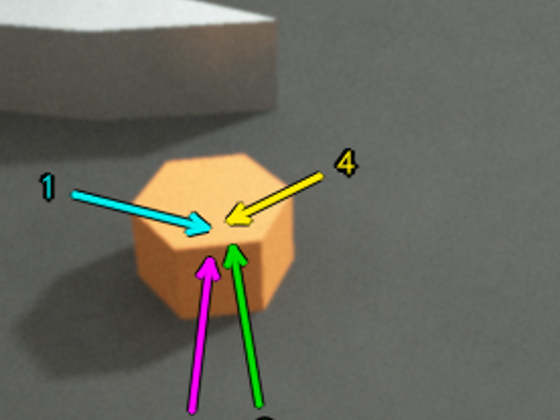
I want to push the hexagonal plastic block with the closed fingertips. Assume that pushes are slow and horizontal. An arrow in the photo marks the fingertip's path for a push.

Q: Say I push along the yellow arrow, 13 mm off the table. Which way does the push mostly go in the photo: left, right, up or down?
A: left

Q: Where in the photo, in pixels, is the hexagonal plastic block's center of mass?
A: [214, 234]

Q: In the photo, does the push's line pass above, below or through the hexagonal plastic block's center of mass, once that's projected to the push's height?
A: Through it

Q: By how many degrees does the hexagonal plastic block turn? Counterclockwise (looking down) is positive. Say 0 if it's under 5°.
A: 0
